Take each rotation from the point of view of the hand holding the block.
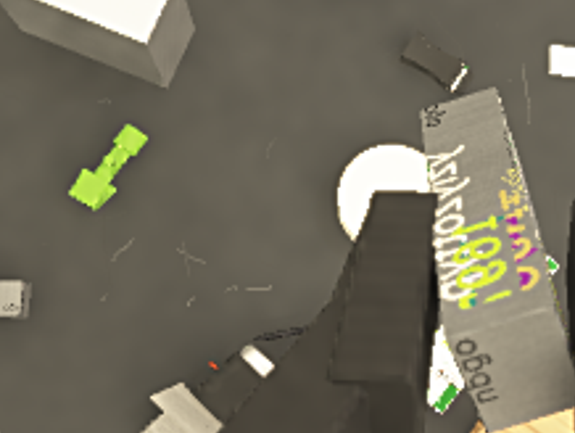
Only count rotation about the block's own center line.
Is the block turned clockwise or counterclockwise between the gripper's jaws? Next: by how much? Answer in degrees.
counterclockwise, 17.8°
